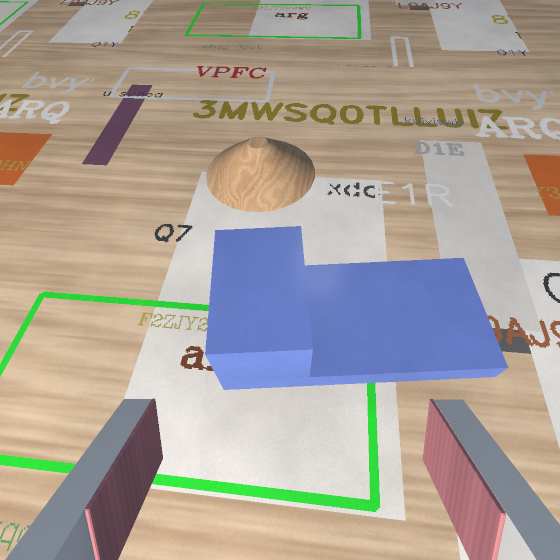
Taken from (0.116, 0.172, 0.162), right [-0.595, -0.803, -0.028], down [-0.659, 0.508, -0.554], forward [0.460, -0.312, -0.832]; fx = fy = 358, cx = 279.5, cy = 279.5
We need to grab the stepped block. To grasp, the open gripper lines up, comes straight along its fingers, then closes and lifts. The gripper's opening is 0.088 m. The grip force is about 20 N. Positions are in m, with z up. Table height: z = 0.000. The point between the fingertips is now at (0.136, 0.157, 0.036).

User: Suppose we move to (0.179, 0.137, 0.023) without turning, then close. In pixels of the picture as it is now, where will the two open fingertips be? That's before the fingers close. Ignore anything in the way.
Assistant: (167, 321) and (370, 320)

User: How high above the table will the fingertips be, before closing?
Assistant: 0.023 m

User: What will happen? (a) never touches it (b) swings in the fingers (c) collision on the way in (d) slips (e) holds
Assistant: e

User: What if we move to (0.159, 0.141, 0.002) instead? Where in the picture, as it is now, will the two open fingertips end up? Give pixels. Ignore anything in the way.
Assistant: (191, 378) and (386, 378)
